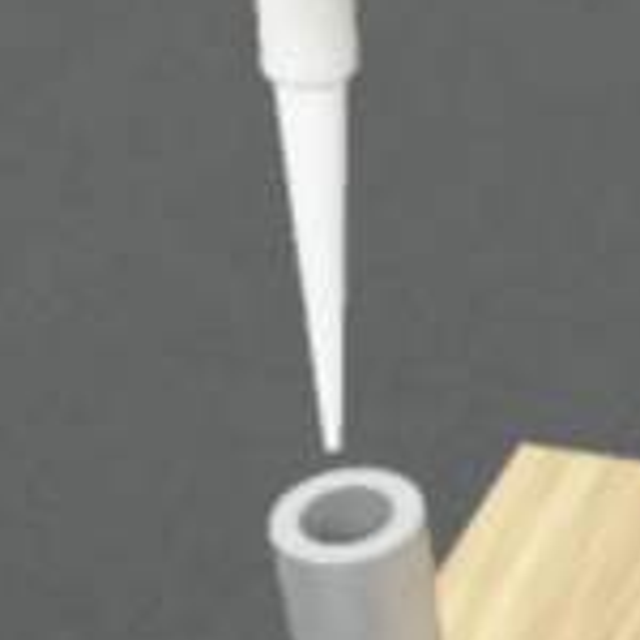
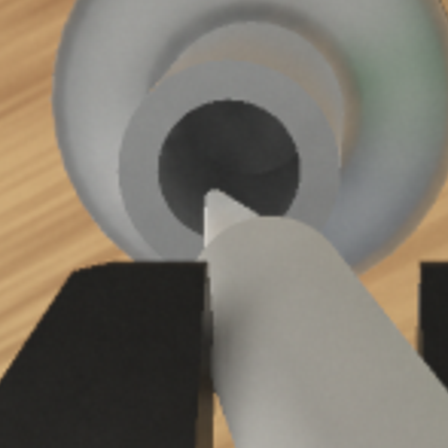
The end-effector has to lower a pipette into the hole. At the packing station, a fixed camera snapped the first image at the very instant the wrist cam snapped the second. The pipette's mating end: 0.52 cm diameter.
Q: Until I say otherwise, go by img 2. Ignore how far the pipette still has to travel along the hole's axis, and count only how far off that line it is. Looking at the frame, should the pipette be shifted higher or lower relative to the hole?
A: Higher
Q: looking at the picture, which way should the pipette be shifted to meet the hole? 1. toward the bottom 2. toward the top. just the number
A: 2
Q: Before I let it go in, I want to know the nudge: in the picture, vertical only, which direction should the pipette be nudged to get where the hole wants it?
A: Up
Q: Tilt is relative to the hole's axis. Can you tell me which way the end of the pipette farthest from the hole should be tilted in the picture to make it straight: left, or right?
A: Left
